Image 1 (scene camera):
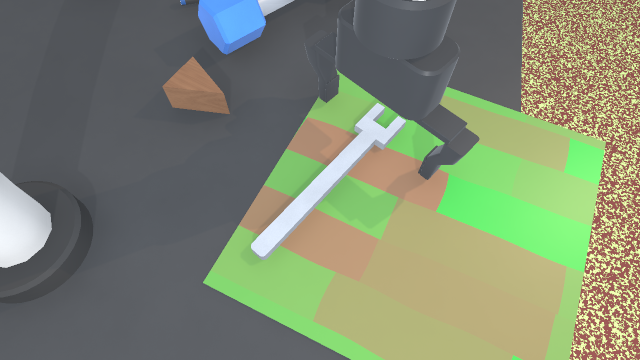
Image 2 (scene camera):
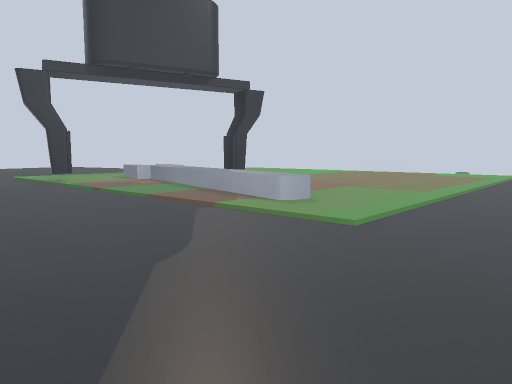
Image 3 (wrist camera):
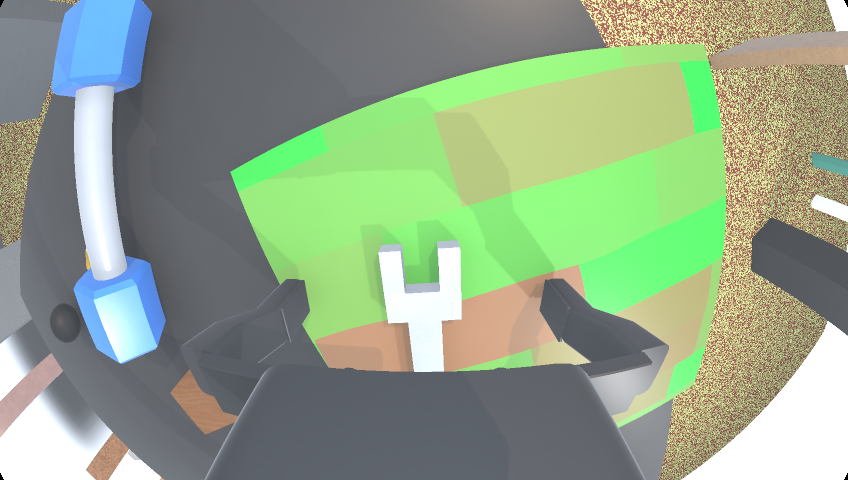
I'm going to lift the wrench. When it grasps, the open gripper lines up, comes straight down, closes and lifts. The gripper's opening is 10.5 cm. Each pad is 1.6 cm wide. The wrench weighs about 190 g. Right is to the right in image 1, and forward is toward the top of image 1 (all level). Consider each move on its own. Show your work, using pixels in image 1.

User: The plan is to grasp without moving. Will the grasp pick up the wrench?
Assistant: Open fingertips: [332, 98] and [423, 167]
Their height above the table: 0.4 cm
Way in: clear.
The fingers overlap it by 0.4 cm from their tips.
Width at the pads: 3.1 cm
Once gripped, the pads press on it head-on.
Weight: about 190 g
Center of mass: [336, 171], 5.5 cm horizontally from the middle of where it's gripped
The pads can hold that.
Answer: Yes.

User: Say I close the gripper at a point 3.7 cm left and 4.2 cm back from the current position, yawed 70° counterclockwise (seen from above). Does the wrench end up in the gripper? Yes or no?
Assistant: Open fingertips: [276, 196] and [388, 148]
Their height above the table: 0.4 cm
Way in: a finger hits the wrench at [386, 139].
Answer: No

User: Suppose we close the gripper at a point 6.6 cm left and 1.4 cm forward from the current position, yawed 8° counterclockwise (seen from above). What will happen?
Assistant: Open fingertips: [256, 91] and [349, 148]
Their height above the table: 0.4 cm
Way in: a finger hits the wrench at [345, 151].
Answer: A finger hits the wrench on the way in.

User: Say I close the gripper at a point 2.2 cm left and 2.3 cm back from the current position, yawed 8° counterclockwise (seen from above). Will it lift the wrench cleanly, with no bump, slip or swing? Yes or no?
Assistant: Open fingertips: [302, 123] and [404, 185]
Their height above the table: 0.4 cm
Way in: clear.
The fingers overlap it by 0.4 cm from their tips.
Width at the pads: 1.4 cm
Once gripped, the pads press on it head-on.
Weight: about 190 g
Center of mass: [336, 171], 2.3 cm horizontally from the middle of where it's gripped
The pads can hold that.
Answer: Yes

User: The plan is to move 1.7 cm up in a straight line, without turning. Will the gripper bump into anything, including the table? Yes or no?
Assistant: Path of the gripper's tip: [375, 131] to [378, 119]
Height above the table: 0.4 cm to 2.1 cm
Nothing is in the way.
Answer: No

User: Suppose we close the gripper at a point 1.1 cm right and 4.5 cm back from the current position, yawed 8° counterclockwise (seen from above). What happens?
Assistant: Open fingertips: [340, 144] and [449, 210]
Their height above the table: 0.4 cm
Way in: clear.
The fingers overlap it by 0.4 cm from their tips.
Width at the pads: 1.9 cm
Once gripped, the pads press on it head-on.
Weight: about 190 g
Center of mass: [336, 171], 2.5 cm horizontally from the middle of where it's gripped
The pads can hold that.
Answer: It's held firmly, and lifts cleanly.
